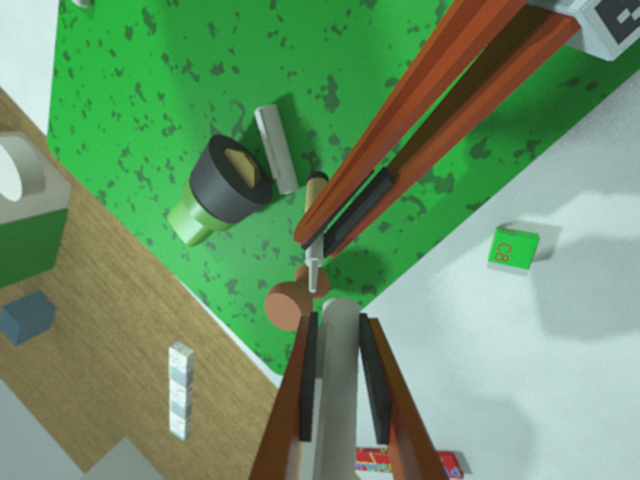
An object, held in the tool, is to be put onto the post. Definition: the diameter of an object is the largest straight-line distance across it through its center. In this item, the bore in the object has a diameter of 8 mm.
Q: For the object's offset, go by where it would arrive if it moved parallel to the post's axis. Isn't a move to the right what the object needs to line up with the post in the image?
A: No

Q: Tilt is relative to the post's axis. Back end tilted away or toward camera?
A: toward

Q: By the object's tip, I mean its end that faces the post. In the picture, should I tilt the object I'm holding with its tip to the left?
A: Yes

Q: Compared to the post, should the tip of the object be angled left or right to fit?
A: Left.

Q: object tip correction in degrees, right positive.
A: -5

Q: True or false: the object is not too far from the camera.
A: True

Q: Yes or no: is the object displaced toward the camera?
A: Yes

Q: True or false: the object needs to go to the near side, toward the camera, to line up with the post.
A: False
